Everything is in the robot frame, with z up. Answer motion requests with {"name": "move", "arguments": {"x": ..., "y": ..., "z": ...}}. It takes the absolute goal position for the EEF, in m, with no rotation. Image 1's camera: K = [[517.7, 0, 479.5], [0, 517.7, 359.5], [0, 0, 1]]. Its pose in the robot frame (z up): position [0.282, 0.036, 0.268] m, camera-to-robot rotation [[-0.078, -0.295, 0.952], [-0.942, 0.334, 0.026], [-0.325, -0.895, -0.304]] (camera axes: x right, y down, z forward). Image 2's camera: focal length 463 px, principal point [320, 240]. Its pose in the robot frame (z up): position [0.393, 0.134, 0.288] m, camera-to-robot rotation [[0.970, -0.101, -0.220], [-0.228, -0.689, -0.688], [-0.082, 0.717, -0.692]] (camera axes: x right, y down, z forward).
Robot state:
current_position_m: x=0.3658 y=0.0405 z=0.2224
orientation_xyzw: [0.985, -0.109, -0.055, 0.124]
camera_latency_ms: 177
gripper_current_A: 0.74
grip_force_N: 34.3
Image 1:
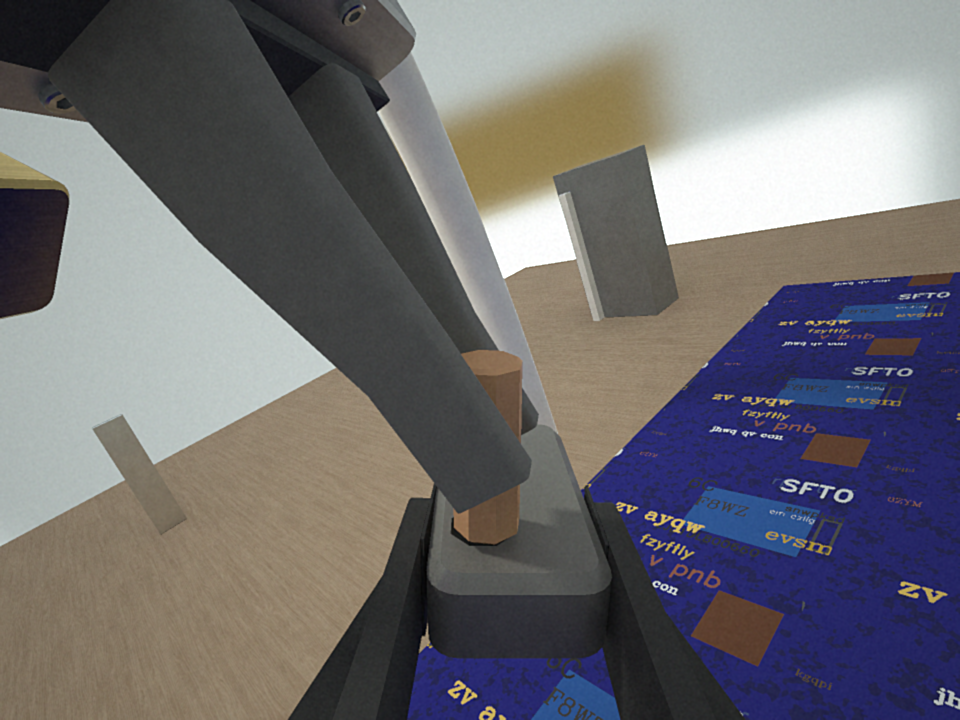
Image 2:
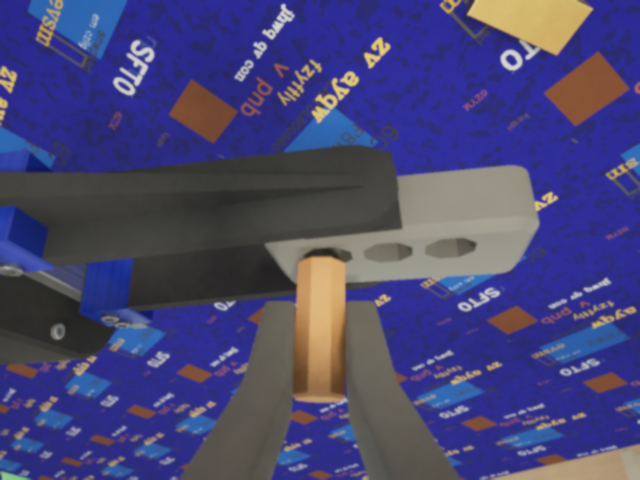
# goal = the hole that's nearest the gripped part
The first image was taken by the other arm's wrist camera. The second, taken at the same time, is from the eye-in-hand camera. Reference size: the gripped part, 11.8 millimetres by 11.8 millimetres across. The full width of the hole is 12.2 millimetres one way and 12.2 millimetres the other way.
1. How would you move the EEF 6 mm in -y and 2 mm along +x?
{"name": "move", "arguments": {"x": 0.3678, "y": 0.0345, "z": 0.2224}}
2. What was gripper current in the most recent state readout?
0.74 A
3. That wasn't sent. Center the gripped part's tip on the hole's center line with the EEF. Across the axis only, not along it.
{"name": "move", "arguments": {"x": 0.3678, "y": 0.0412, "z": 0.2227}}
